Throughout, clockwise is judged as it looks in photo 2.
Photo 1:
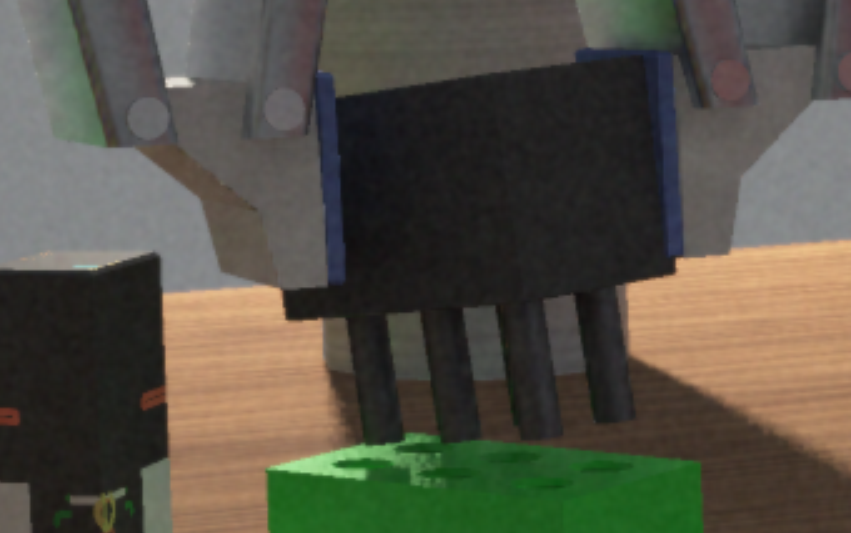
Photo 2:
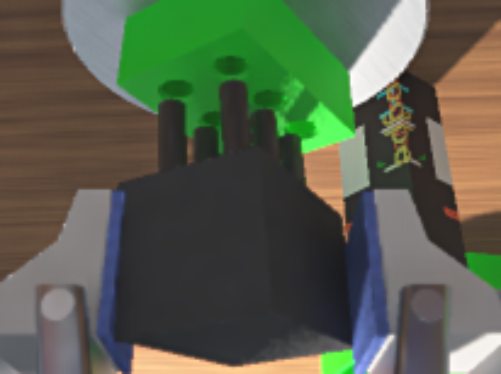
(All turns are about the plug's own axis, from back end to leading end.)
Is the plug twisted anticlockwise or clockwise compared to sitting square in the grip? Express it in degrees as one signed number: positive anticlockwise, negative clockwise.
+26
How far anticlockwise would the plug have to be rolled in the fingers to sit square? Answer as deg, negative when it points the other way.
-26
